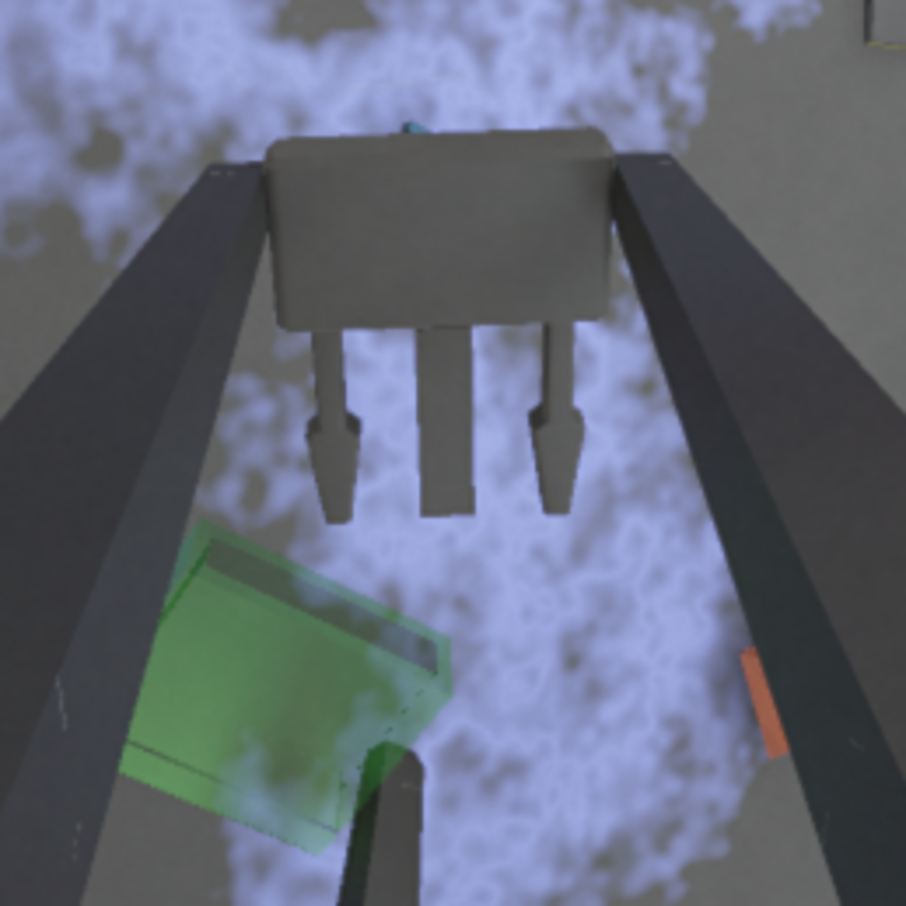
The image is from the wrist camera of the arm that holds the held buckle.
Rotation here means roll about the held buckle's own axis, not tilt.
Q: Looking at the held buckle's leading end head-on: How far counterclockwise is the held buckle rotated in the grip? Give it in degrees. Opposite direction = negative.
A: -2
